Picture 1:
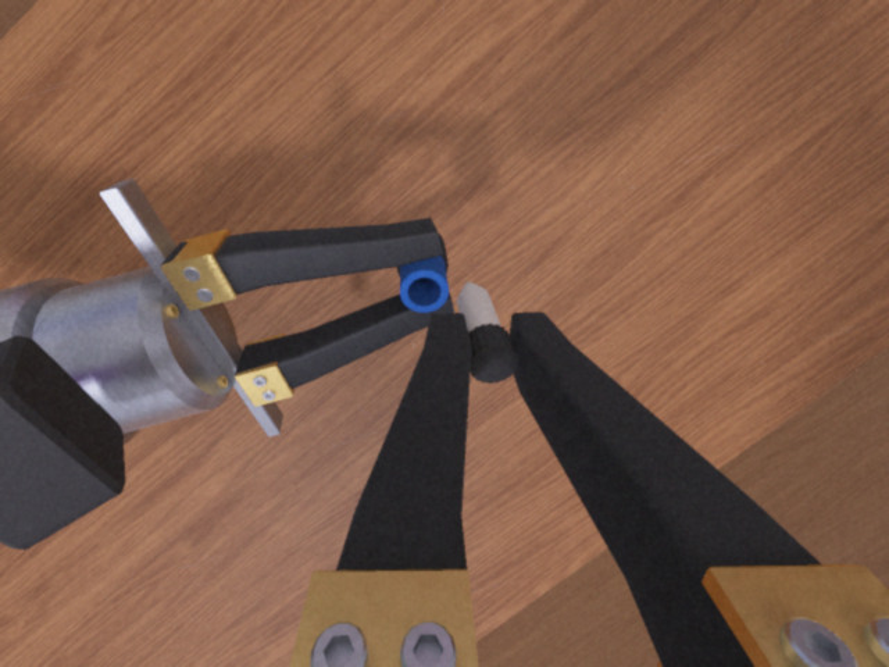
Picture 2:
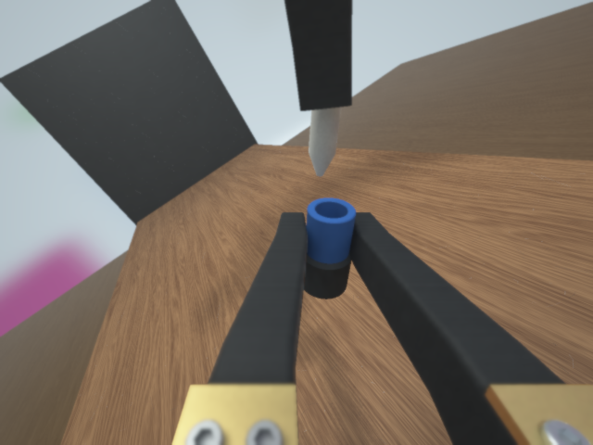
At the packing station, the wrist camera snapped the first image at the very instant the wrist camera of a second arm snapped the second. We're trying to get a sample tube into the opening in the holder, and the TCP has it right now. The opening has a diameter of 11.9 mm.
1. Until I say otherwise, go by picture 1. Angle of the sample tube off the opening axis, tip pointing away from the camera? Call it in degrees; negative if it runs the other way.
-1

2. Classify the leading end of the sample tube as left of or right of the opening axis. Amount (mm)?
Right, 15.5 mm

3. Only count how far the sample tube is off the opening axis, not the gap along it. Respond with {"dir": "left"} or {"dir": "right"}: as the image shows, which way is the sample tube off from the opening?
{"dir": "right"}

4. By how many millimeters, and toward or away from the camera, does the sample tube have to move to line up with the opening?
3.8 mm away from the camera.

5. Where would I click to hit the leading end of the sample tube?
(468, 285)

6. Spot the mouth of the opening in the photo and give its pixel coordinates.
(424, 292)

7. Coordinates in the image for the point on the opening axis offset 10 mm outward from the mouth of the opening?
(425, 307)

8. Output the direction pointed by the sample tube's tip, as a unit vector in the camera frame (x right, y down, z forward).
[-0.07, -0.60, 0.80]

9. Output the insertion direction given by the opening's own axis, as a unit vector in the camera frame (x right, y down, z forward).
[-0.04, -0.59, 0.81]

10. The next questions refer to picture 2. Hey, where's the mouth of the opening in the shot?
(331, 208)

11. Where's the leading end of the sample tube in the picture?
(319, 175)

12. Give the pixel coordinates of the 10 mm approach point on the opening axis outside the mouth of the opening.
(334, 184)

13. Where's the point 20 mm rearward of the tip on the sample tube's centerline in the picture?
(324, 123)

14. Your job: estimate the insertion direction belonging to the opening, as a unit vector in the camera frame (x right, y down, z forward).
[0.00, 0.83, 0.56]

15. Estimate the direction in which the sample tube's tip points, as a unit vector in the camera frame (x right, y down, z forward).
[-0.02, 0.85, 0.53]

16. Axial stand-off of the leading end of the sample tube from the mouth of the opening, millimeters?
6.4 mm

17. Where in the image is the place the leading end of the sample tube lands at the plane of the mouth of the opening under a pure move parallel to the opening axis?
(318, 189)

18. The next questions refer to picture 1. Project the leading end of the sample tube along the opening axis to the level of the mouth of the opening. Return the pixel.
(466, 276)

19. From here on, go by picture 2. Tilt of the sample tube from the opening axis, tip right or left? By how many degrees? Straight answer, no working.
Left, 1 deg

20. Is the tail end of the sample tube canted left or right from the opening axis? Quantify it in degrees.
Right, 1 deg
